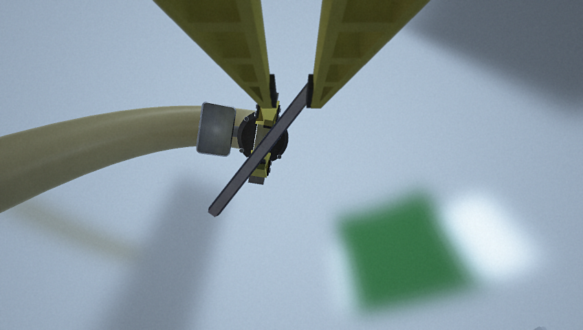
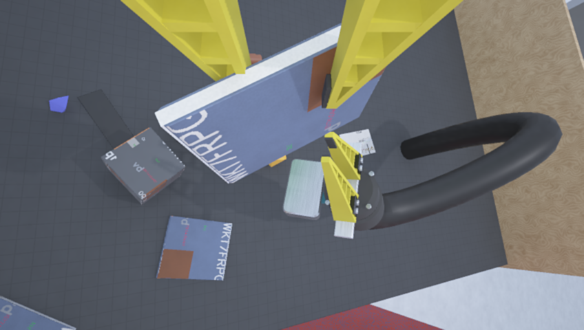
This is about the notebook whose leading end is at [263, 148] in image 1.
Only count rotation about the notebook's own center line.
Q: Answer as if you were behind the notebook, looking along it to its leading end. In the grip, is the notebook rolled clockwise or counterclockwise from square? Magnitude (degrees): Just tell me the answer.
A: counterclockwise, 29 degrees
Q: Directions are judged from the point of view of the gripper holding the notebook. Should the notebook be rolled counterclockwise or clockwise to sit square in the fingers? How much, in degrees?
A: clockwise, 29 degrees
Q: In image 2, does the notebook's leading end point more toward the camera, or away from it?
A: away
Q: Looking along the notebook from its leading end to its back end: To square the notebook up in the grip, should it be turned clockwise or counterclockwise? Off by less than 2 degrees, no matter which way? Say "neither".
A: counterclockwise
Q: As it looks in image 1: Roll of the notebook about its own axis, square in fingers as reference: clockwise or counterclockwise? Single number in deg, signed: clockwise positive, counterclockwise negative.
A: 29
